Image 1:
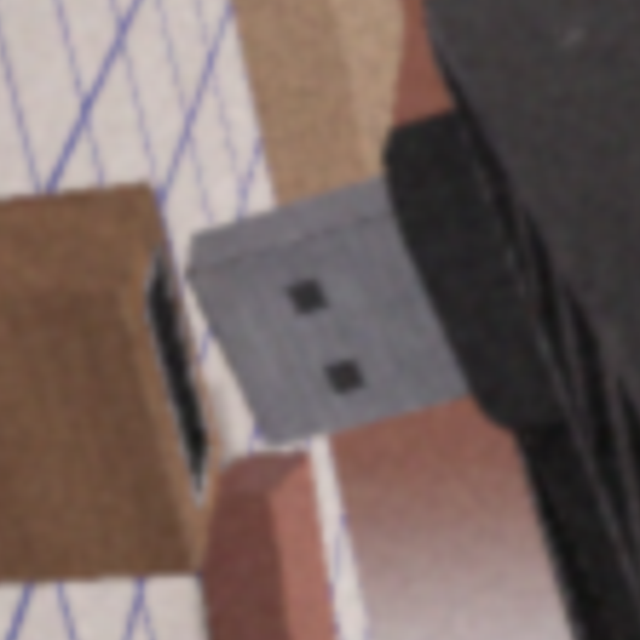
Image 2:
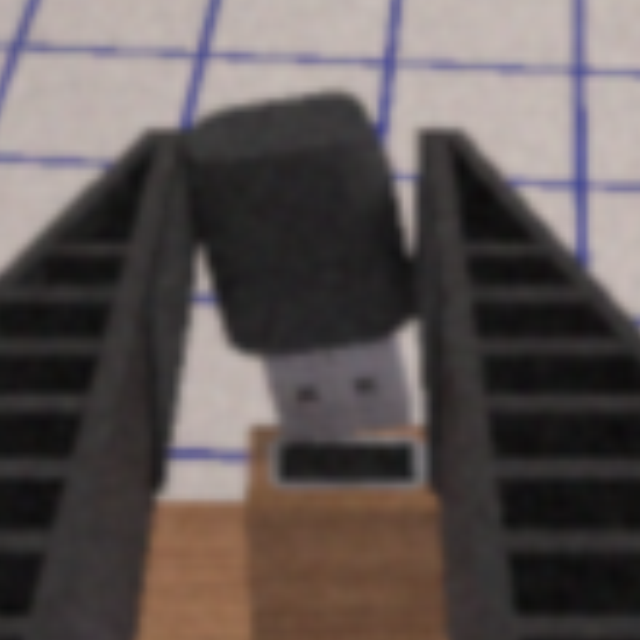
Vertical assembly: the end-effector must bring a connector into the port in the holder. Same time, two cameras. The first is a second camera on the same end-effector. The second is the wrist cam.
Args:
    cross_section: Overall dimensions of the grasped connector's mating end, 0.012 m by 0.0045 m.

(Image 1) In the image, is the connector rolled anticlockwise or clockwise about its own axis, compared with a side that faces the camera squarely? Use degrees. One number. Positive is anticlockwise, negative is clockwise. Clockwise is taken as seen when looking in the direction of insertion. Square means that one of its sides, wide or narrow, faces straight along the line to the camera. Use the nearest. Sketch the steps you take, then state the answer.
Across its tip, its midline runs from [185, 253] to [270, 428]
Square to the camera, that would run from [195, 236] to [262, 450]
So it's rolled about 31° anticlockwise
Answer: +31
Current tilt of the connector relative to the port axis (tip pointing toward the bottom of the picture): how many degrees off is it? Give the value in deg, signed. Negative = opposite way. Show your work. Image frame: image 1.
Tip at [228, 342]
10 mm back along its center line: [402, 291]
If it were straight, that would be at [411, 325]
The difference has a component of 34.7 px toward the top of the picture
At about 19.04 px/mm, that's 34.7 / 19.04 = 1.8 mm
Its back end leans asin(1.8 / 10) = 10° that way, so its tip points toward the bottom of the picture
Answer: +10
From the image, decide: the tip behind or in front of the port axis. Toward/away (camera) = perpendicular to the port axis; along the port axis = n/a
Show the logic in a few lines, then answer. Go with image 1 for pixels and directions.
Image 1: tip at [228, 342], port at [178, 374]
Image 2: tip at [348, 421], port at [346, 462]
Let g be the gap along the axis, d the offset away from image 1's camera, and s the offset downward in image 1
s ≈ -1.5 mm
In image 1 it looks 2.9 mm out along the axis: 0.97 g + 0.23 d = 2.9
In image 2 it looks 0.1 mm across the axis (right is positive): 0.56 d + 0.83 s = 0.1
Solving: g = 2.4 mm, d = 2.4 mm
Answer: behind
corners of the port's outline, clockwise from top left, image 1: [158, 248], [209, 440], [197, 500], [144, 302]
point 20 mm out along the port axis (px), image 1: [559, 342]
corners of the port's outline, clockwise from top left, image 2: [277, 442], [416, 442], [417, 483], [276, 483]
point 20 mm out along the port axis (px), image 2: [346, 294]
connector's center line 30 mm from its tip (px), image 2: [281, 150]
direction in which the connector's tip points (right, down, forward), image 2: [0.19, 0.80, 0.57]
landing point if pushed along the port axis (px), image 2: [348, 440]
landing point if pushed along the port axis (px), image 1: [185, 345]
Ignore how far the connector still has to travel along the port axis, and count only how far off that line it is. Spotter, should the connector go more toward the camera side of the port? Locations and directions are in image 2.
Yes
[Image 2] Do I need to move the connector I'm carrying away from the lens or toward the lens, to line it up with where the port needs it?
I need to move it toward the lens.
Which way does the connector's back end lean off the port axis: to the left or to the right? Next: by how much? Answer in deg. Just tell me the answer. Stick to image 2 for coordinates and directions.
left, 11 degrees
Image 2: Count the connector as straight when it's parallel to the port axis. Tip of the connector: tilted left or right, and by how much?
Right by 11°
